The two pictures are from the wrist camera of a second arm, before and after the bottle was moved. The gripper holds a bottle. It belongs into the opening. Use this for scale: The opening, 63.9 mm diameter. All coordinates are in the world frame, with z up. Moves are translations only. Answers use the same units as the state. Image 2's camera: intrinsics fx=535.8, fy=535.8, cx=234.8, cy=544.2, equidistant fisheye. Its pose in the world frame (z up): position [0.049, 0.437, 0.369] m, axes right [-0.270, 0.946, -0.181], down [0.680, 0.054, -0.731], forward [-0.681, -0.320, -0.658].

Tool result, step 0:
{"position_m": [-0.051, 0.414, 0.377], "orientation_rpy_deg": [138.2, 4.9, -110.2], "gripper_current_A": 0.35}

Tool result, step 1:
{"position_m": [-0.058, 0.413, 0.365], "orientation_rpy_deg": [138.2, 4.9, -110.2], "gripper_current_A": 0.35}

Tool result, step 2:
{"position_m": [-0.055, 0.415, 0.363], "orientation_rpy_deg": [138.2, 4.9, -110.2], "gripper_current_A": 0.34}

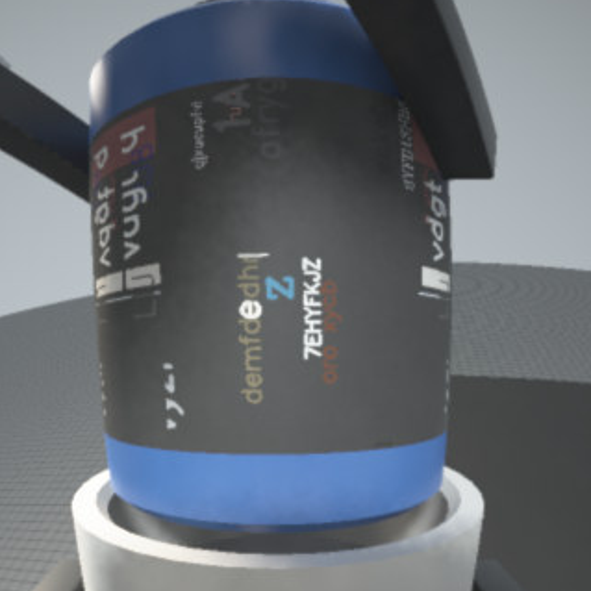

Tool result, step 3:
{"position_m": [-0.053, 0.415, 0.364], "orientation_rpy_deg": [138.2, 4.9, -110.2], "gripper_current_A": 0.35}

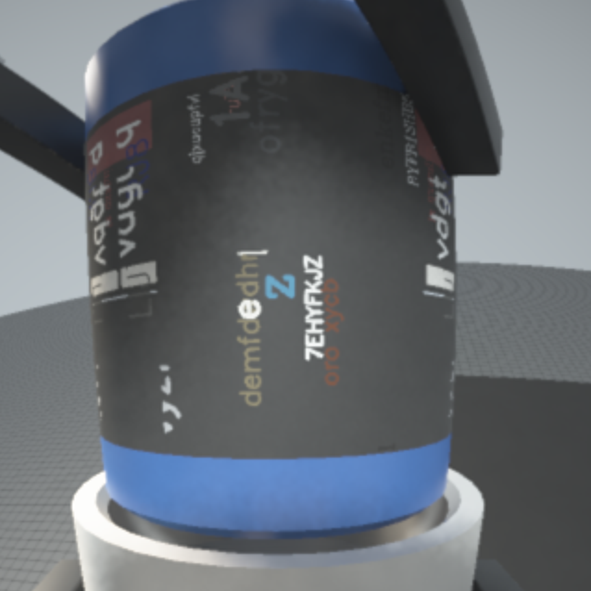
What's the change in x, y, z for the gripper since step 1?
[0.005, 0.002, -0.001]
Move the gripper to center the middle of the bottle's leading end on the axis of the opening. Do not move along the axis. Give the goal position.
[-0.053, 0.415, 0.364]
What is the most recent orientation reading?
[138.2, 4.9, -110.2]
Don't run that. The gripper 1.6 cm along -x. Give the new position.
[-0.069, 0.415, 0.364]
